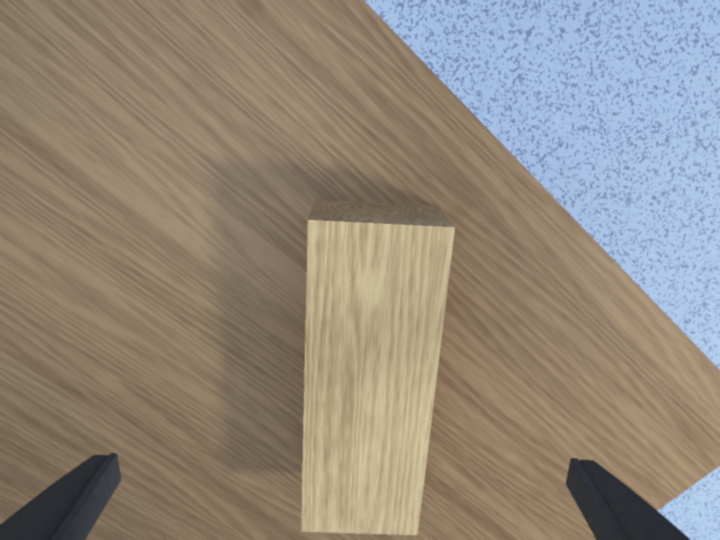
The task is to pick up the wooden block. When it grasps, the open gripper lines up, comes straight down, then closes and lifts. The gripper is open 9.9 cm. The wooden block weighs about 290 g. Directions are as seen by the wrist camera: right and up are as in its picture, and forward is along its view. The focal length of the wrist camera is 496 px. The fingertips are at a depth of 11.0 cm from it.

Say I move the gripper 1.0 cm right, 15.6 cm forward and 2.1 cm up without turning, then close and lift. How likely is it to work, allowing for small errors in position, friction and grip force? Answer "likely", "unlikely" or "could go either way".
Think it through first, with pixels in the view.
Open fingertips: (281, 310) and (465, 313)
Their height above the table: 0.6 cm
Way in: clear.
The fingers overlap it by 3.8 cm from their tips.
Width at the pads: 6.2 cm
Once gripped, the pads press on it head-on.
Weight: about 290 g
Center of mass: (368, 372), 2.8 cm horizontally from the middle of where it's gripped
The pads can hold that.
Answer: likely
